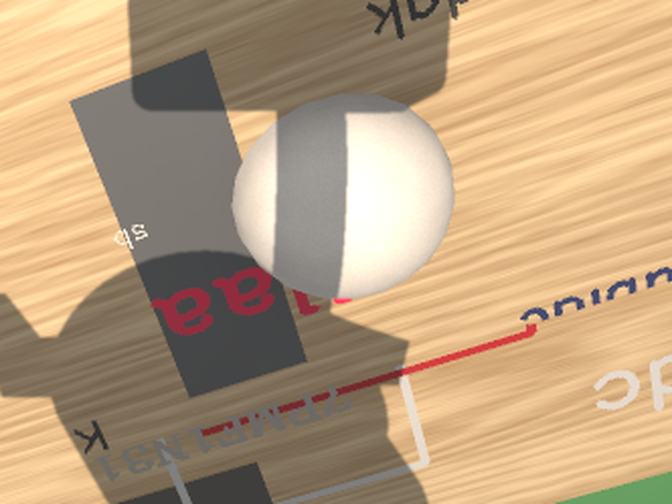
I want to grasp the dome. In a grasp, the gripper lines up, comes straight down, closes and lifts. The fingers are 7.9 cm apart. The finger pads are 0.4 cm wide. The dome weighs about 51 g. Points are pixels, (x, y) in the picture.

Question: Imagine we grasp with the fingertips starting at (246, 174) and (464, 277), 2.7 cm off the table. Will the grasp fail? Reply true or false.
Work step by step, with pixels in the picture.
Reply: Way in: clear.
The fingers overlap it by 0.8 cm from their tips.
They meet a corner or a slope.
That's too steep for friction to hold.
Answer: true
